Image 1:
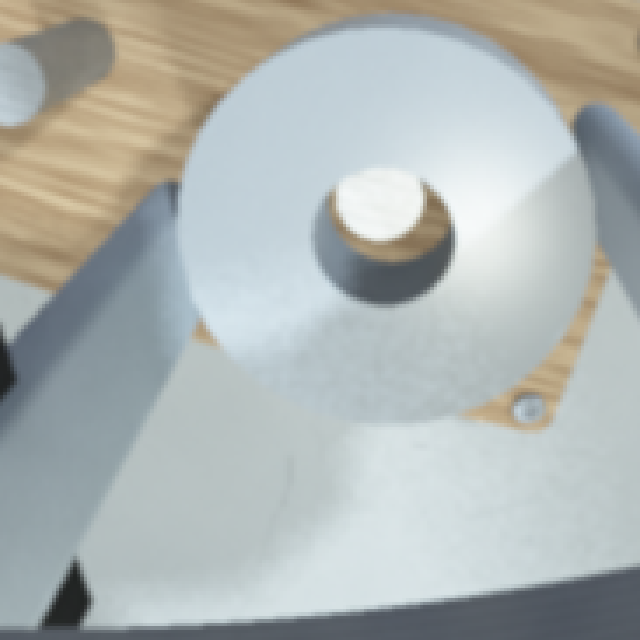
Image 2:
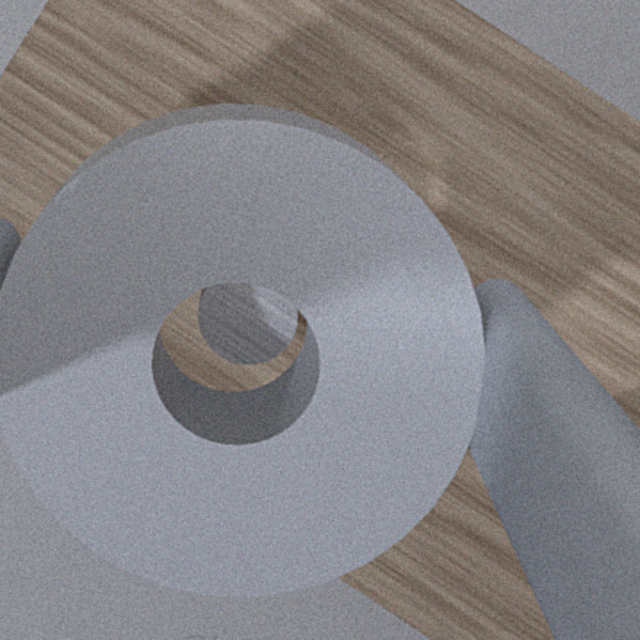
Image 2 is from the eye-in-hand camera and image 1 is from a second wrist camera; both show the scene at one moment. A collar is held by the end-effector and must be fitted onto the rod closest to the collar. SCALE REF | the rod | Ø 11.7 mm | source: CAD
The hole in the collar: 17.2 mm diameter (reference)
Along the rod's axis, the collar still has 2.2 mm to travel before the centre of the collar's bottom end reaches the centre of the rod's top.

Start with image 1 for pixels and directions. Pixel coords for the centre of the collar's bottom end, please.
(391, 201)
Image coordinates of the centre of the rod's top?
(379, 198)
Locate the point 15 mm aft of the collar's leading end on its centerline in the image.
(384, 236)
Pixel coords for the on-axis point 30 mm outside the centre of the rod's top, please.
(371, 273)
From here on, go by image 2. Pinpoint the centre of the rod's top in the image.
(247, 316)
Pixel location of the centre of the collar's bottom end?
(232, 320)
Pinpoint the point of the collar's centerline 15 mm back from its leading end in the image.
(235, 361)
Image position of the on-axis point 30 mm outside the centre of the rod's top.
(244, 407)
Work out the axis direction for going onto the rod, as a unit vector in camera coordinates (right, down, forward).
[0.09, -0.12, 0.99]
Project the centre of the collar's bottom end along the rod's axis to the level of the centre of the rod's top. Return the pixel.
(233, 314)
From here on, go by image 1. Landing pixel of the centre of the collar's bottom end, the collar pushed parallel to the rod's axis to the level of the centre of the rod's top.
(392, 196)
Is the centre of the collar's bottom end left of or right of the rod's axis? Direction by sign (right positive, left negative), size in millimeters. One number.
1.6
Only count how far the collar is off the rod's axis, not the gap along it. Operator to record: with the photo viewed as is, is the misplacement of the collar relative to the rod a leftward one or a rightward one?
Rightward
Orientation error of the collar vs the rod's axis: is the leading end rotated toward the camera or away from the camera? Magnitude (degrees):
Toward, 1 deg
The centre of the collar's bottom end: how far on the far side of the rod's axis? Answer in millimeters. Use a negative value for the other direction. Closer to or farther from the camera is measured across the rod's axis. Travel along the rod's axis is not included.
-0.5
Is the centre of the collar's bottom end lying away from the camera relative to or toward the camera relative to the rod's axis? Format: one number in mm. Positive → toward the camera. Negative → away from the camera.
0.5
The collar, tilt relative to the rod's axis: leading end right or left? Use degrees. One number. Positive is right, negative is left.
2
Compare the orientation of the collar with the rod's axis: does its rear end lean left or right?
Left
